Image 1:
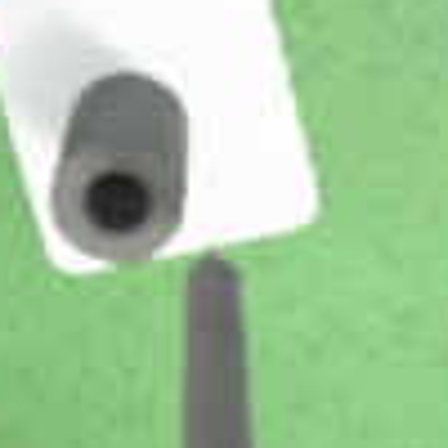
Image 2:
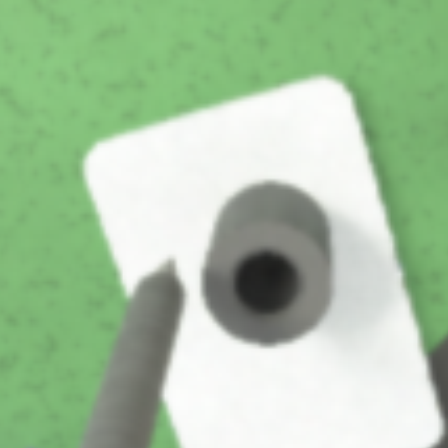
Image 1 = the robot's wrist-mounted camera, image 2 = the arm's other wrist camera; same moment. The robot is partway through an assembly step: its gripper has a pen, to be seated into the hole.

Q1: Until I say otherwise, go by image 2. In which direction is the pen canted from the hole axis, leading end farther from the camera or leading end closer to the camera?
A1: Closer
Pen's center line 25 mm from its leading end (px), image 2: (154, 314)
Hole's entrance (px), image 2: (266, 284)
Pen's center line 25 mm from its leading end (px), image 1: (213, 299)
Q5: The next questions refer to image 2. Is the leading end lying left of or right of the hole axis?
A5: Left
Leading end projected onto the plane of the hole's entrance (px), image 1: (212, 238)
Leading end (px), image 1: (212, 242)
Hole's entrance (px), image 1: (116, 204)
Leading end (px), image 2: (171, 257)
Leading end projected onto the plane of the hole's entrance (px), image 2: (172, 255)
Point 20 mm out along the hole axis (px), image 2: (263, 318)
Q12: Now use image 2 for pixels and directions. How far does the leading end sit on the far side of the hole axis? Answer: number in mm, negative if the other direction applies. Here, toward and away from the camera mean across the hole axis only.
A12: -1
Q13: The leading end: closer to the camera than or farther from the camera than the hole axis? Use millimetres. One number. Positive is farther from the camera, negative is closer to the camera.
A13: -1
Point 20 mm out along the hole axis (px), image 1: (107, 258)
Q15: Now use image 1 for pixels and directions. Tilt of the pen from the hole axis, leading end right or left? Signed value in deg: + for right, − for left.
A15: -0.7
